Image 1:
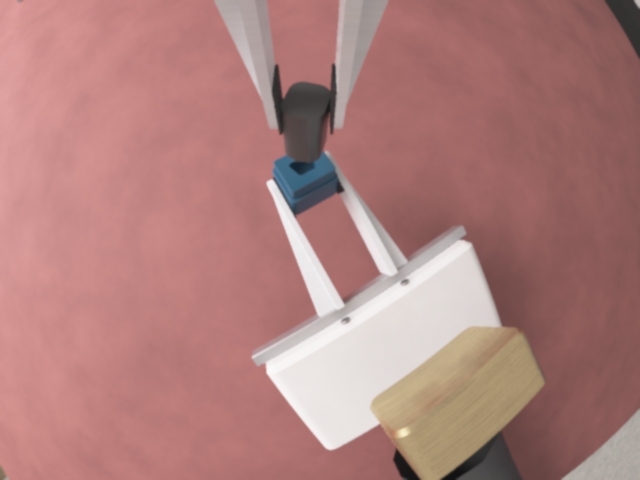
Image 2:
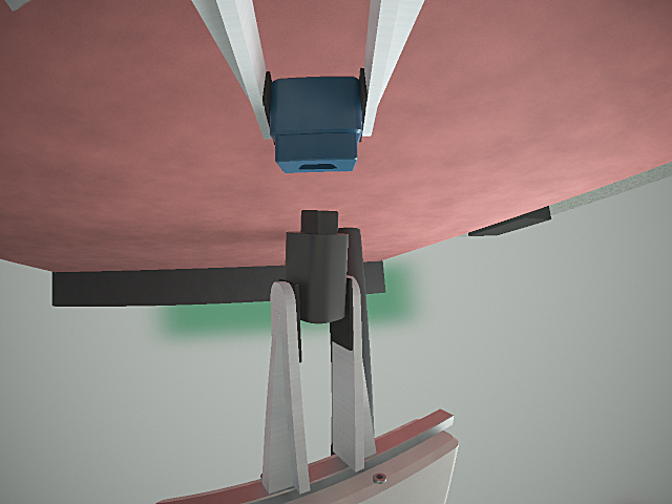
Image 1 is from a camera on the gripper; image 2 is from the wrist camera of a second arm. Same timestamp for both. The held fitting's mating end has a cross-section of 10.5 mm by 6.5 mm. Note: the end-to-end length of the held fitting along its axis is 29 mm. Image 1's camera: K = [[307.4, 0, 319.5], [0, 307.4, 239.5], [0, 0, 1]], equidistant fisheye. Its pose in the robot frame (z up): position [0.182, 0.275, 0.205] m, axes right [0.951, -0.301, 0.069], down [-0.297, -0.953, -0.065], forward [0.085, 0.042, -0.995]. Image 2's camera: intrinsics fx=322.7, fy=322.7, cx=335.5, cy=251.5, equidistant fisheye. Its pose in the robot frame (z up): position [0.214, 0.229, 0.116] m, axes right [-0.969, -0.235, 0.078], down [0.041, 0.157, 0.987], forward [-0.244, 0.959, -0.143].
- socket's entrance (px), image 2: (317,166)
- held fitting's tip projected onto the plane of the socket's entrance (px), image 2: (316,165)
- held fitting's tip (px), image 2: (317,210)
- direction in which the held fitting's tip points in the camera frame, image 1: [-0.04, 0.33, 0.94]
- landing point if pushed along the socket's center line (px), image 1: (307,168)
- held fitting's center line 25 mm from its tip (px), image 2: (314,299)
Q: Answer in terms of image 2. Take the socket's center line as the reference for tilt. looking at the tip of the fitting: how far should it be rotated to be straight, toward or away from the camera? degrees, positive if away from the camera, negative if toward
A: +2.0°
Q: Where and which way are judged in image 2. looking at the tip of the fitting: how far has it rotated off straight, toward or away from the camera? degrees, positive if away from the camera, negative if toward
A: -2.0°
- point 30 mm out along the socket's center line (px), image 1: (300,122)
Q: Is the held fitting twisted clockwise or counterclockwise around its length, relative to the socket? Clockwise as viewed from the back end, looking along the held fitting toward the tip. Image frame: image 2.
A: counterclockwise
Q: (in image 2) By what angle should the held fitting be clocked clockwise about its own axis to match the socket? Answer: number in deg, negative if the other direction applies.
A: 43.1
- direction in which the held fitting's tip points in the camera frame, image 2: [0.04, -0.99, -0.10]
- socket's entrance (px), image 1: (304,164)
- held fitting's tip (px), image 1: (305,153)
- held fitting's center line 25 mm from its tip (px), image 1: (306,108)
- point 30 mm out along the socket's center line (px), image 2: (320,271)
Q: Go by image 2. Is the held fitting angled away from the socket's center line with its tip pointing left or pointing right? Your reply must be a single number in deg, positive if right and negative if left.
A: 3.7
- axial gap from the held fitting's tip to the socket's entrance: 12.8 mm
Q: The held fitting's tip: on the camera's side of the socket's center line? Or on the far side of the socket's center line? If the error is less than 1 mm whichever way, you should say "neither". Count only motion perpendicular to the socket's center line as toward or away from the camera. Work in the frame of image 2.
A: camera's side
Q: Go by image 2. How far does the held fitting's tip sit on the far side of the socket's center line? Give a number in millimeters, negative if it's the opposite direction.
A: -2.4
